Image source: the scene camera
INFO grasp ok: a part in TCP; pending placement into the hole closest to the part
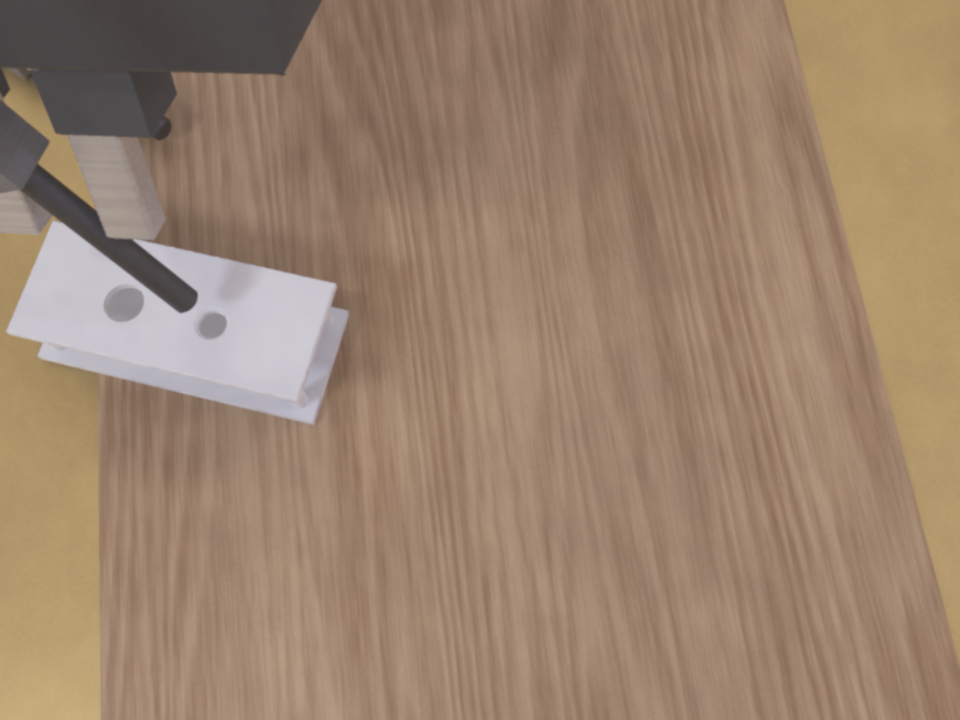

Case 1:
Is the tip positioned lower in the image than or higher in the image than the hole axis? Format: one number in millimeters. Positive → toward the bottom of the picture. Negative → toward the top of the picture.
-2.1
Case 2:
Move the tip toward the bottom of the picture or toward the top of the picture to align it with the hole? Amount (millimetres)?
2.1 mm down
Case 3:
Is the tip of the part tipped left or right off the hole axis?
Right
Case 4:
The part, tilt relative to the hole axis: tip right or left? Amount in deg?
28 deg right
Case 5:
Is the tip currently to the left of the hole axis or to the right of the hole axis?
Left
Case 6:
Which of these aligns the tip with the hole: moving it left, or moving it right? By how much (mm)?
3.5 mm right
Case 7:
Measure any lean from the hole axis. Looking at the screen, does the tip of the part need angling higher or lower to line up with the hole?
Higher
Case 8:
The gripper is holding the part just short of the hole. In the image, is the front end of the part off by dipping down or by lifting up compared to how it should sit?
down
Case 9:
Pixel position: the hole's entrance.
(211, 323)
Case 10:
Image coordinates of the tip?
(189, 303)
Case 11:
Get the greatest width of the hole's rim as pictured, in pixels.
30
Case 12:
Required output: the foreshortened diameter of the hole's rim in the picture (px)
27
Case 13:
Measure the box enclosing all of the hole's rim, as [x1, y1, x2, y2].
[196, 309, 226, 337]
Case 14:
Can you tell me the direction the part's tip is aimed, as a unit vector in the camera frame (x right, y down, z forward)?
[0.51, 0.51, 0.69]
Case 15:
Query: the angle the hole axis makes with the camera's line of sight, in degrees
27
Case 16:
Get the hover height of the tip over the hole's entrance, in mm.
10.5
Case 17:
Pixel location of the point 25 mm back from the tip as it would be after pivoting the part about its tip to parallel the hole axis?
(160, 267)
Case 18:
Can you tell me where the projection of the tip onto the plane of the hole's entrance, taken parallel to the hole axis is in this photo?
(200, 316)
